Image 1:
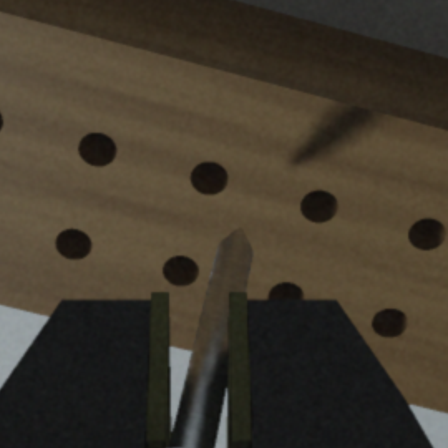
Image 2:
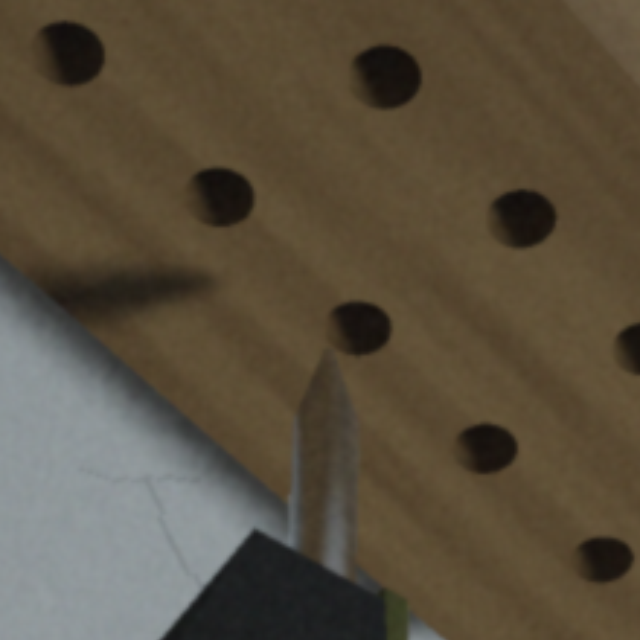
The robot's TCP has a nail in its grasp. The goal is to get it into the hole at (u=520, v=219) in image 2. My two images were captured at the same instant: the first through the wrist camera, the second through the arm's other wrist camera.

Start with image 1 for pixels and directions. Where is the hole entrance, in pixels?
(180, 271)

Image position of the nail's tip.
(239, 229)

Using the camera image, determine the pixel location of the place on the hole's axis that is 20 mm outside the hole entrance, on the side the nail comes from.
(168, 384)

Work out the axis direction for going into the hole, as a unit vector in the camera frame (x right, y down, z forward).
[0.05, -0.61, 0.79]

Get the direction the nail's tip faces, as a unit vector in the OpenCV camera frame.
[0.12, -0.51, 0.85]

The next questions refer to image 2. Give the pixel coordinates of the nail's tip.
(328, 351)

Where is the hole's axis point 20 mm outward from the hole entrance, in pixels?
(535, 460)

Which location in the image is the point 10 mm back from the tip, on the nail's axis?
(324, 491)

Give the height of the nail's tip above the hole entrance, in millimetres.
6.5

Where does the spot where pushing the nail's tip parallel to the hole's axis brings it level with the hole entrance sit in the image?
(329, 278)

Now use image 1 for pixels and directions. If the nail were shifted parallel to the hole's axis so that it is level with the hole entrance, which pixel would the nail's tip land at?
(241, 196)

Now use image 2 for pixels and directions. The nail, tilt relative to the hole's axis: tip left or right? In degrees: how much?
1° right

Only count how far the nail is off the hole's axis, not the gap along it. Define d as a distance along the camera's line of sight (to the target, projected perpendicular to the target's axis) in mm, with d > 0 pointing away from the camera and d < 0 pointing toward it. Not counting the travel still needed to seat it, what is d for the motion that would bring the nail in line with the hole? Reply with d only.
-3.6

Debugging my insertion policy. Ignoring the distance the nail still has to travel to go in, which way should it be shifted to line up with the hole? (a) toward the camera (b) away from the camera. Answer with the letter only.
a

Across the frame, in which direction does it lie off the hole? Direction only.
left

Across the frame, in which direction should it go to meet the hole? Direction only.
right

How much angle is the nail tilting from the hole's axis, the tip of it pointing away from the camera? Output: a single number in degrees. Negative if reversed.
-8

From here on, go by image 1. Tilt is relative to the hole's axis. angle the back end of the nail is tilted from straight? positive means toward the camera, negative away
+6°

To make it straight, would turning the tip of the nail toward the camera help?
Yes

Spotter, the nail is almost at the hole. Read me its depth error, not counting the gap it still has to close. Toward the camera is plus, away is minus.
+9.7 mm
